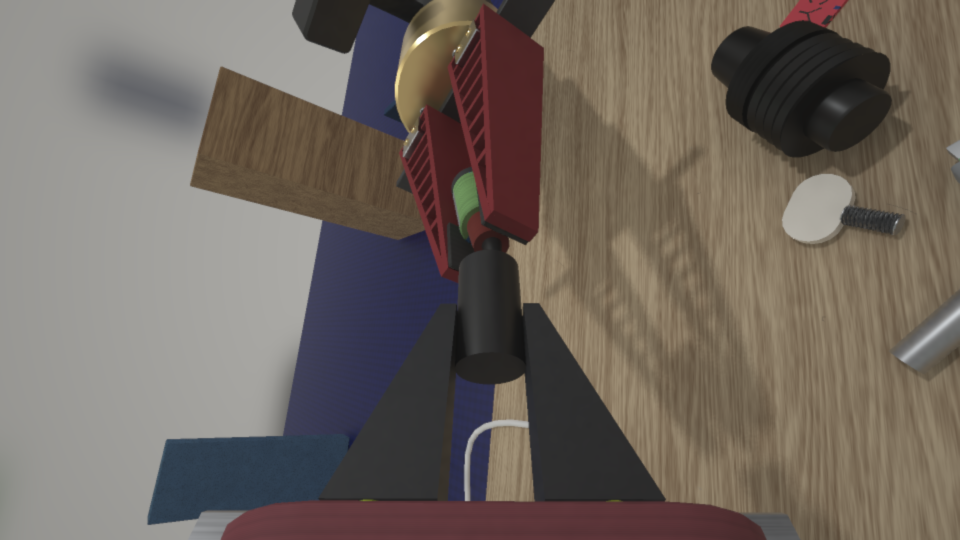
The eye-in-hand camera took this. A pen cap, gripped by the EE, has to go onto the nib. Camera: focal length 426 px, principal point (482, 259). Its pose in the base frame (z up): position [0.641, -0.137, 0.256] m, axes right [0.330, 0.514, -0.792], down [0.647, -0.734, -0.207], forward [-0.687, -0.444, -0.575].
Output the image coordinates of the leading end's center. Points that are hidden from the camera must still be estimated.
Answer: (488, 268)

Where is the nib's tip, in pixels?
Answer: (496, 260)

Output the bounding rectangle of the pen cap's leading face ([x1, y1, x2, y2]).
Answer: [459, 249, 518, 286]

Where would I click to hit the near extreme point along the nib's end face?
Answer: (494, 255)

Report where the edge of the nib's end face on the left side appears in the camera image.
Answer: (489, 261)

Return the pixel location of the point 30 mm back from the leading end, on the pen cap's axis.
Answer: (490, 363)

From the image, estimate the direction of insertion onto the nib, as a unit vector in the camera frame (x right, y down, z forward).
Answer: [-0.15, -0.59, 0.80]

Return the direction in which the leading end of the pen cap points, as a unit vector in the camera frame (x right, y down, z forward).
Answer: [0.00, -0.76, 0.65]

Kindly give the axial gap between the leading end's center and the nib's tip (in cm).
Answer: 0.44 cm

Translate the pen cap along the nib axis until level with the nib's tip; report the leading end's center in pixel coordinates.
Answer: (486, 259)

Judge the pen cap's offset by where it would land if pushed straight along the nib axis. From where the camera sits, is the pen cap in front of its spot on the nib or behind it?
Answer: in front

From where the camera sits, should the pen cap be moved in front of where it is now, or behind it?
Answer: behind

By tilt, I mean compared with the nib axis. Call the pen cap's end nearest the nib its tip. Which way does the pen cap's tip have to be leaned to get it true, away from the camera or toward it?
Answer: Away

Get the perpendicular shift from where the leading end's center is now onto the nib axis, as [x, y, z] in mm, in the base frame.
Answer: [0.6, 1.2, -2.7]

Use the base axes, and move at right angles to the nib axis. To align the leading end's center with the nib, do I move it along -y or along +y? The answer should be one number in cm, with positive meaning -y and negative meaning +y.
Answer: -0.12

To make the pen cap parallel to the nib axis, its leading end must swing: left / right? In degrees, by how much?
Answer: left, 11°

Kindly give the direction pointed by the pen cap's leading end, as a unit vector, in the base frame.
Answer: [-0.94, 0.27, -0.21]

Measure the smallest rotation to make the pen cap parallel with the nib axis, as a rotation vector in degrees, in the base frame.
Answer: [-3, 0, 15]
